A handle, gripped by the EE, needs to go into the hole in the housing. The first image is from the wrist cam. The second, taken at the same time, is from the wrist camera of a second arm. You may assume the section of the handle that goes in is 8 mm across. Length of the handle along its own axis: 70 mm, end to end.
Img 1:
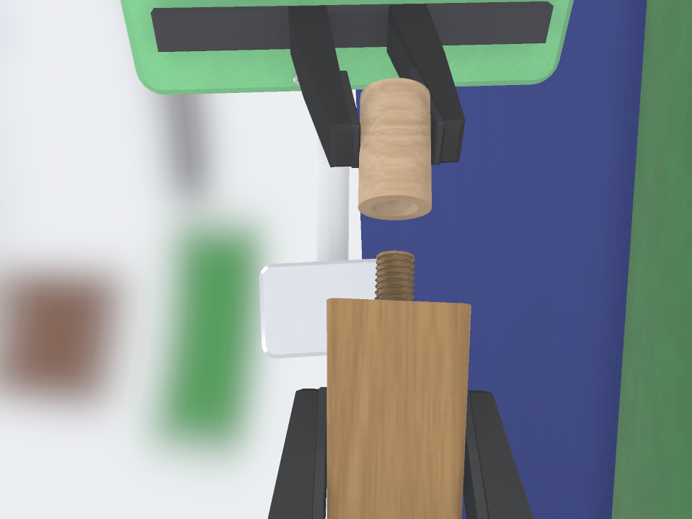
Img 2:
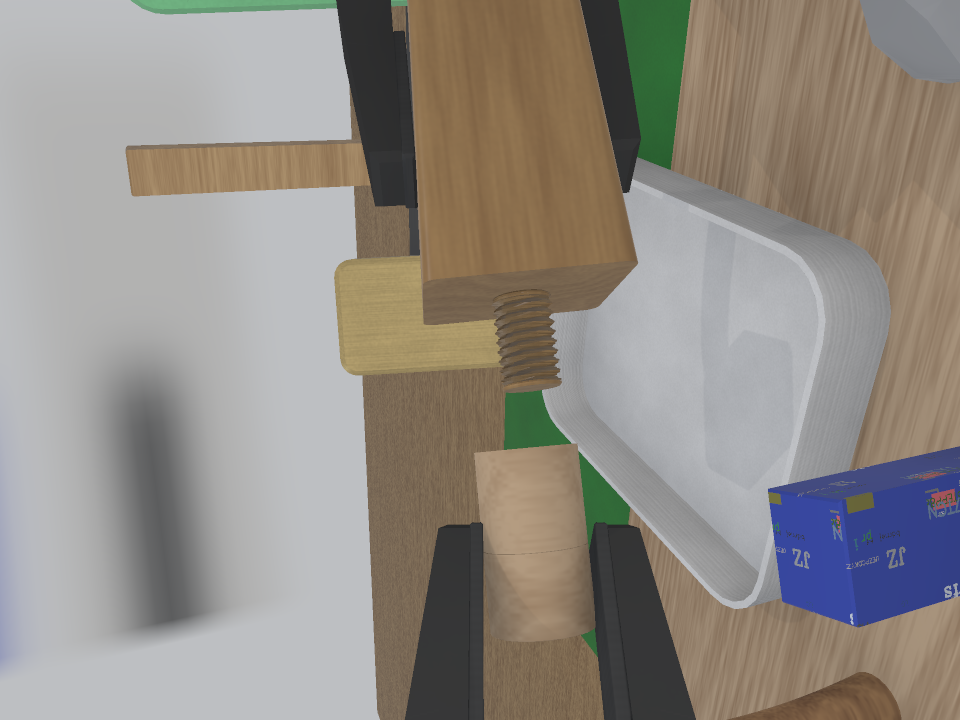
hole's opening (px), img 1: (394, 208)
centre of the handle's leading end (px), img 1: (395, 256)
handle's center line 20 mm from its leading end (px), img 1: (393, 355)
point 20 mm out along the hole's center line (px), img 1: (394, 311)
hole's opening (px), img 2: (525, 448)
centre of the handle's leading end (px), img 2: (532, 388)
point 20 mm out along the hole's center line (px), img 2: (511, 304)
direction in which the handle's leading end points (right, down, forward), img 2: [0.11, 0.98, -0.15]
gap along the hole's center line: 7.5 mm
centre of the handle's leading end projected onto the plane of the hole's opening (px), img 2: (538, 446)
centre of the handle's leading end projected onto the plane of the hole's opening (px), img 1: (395, 220)
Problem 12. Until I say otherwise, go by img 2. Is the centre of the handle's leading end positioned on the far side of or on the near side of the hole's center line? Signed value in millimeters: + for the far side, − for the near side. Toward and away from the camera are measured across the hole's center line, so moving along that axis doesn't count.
-7.2
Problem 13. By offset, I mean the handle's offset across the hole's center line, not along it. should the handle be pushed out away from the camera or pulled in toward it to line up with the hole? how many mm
pushed out away from the camera, 7.2 mm
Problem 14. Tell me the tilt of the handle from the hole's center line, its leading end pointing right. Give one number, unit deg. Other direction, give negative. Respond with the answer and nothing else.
1
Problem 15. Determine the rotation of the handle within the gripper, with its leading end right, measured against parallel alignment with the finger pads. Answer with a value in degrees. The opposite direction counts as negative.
2
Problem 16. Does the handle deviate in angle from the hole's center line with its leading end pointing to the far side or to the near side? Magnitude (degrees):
near side, 2°
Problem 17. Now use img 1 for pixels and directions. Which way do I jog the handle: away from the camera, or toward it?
toward
